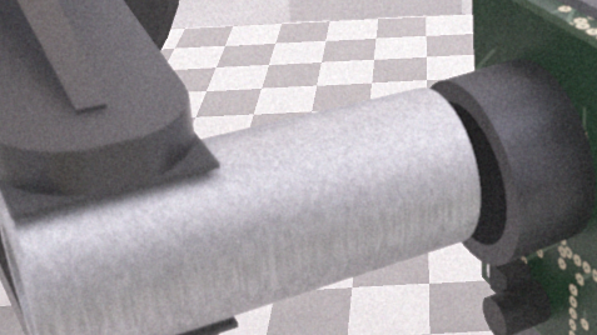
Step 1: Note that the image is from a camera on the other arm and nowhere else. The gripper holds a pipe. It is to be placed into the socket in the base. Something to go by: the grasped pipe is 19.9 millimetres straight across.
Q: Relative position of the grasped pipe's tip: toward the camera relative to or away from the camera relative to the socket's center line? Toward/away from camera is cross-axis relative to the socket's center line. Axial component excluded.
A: toward
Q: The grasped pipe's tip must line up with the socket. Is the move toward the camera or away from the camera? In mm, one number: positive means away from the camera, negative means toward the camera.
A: 9.5
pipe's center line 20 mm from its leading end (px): (286, 207)
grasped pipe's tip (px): (437, 165)
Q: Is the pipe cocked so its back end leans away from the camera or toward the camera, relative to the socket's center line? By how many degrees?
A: toward, 3°
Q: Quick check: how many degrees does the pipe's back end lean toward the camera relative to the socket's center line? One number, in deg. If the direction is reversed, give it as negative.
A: 3
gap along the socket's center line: 7.8 mm
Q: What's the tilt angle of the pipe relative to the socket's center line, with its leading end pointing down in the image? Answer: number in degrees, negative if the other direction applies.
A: 2
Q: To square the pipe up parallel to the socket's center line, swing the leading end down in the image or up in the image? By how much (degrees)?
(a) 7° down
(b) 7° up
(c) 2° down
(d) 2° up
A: d
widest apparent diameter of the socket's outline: 150 px
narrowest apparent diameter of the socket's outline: 63 px
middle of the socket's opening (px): (466, 174)
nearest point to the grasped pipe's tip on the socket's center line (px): (416, 191)
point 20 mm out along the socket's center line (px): (331, 219)
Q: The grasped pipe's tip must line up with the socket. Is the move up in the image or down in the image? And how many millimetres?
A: down, 2.2 mm
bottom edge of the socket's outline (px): (490, 245)
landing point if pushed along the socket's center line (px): (490, 148)
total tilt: 4°
